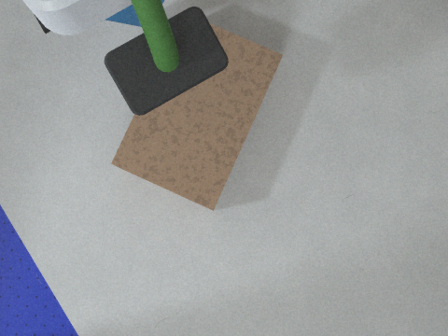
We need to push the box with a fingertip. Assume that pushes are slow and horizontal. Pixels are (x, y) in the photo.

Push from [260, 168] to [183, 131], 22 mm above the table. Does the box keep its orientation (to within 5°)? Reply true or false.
false

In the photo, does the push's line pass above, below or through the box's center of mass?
Below it

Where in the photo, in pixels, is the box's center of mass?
[198, 112]

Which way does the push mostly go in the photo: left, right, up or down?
left
